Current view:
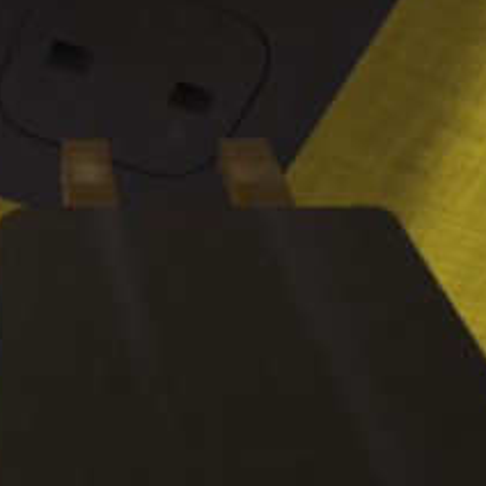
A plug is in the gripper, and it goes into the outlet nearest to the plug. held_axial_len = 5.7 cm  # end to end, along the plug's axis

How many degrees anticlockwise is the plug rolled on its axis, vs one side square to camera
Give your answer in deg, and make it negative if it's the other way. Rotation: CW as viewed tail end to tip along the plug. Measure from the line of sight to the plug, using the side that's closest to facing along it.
-15

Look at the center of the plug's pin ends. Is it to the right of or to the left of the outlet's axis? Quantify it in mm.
right, 0.9 mm

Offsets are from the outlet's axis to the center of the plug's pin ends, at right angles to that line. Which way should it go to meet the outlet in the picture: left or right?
Left

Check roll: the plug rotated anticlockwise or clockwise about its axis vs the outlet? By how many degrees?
anticlockwise, 23 degrees

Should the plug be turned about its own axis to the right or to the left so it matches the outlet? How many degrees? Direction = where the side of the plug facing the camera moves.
right, 23 degrees

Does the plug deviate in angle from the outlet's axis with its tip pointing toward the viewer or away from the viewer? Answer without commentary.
toward

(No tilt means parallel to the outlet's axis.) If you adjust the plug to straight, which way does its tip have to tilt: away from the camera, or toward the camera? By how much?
Away from the camera, 2 degrees

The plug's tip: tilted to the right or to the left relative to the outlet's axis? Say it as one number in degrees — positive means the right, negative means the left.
3

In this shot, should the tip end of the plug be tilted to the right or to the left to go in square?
It should be tilted to the left.

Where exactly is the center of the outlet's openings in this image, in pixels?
(131, 79)

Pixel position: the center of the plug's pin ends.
(161, 147)

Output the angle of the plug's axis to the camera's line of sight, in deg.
41 degrees

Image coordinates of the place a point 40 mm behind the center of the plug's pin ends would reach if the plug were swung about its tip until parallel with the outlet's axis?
(261, 434)

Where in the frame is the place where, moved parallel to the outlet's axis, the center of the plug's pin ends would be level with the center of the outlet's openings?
(137, 80)

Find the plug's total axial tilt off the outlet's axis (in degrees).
3 degrees

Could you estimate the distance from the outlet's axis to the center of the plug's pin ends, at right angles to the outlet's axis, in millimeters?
1.1 mm
